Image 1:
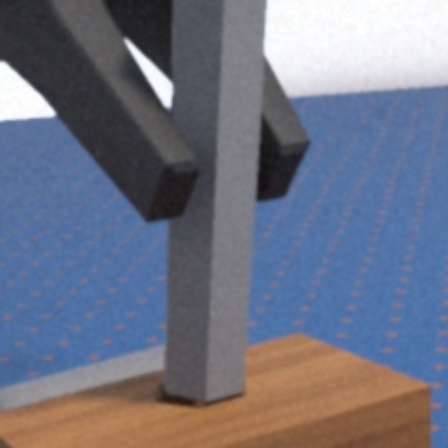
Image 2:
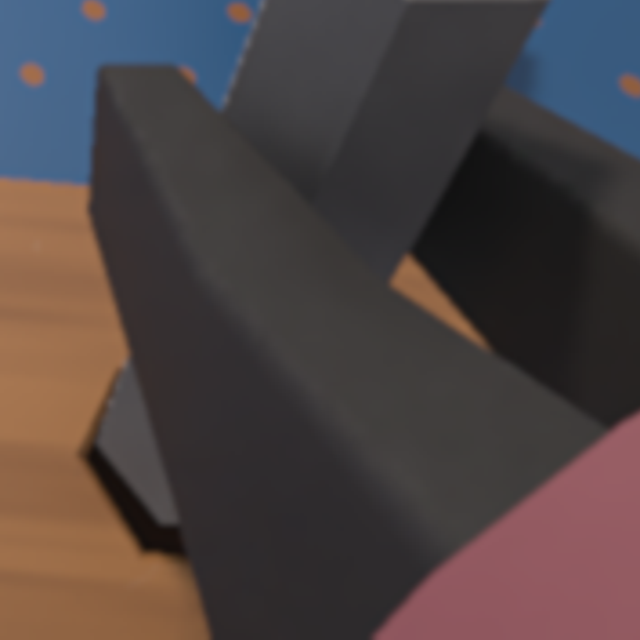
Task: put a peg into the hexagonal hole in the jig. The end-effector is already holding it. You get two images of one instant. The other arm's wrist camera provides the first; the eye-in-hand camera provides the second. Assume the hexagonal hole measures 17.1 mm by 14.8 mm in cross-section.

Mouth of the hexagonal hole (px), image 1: (200, 390)
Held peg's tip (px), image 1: (202, 385)
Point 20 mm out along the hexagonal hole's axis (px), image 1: (190, 282)
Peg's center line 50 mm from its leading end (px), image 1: (215, 99)
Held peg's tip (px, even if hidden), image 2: (184, 445)
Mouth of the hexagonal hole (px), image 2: (181, 465)
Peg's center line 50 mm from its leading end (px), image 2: (345, 98)
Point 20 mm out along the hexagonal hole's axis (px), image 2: (258, 387)
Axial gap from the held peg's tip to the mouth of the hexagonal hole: 1.3 mm
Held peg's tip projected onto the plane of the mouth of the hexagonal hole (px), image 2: (180, 450)
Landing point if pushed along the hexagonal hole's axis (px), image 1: (203, 392)
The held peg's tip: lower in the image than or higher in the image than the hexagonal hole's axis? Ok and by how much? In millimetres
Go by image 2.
Higher, 1.3 mm
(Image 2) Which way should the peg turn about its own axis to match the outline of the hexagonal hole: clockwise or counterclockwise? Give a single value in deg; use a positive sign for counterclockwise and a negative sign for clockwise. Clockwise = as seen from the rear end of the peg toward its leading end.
-4
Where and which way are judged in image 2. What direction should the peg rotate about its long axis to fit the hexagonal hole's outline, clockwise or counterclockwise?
Clockwise
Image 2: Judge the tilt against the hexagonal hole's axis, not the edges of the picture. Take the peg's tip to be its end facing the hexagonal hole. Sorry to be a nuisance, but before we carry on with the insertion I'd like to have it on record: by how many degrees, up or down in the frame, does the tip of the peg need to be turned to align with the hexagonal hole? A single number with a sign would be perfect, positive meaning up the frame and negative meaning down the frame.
+8°
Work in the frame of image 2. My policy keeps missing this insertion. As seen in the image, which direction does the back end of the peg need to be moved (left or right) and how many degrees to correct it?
Right, 3 degrees
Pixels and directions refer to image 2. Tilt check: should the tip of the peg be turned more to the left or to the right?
left
